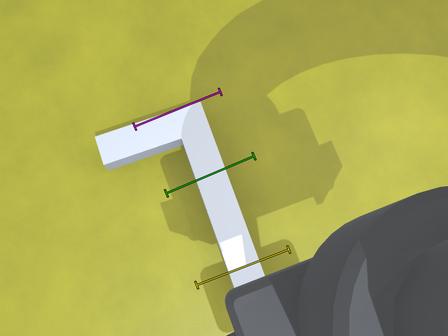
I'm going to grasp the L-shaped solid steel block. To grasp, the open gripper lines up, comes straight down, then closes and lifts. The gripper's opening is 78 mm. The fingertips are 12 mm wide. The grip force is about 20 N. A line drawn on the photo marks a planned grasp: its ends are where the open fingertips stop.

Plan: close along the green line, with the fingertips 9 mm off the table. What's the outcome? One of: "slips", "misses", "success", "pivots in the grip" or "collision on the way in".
success
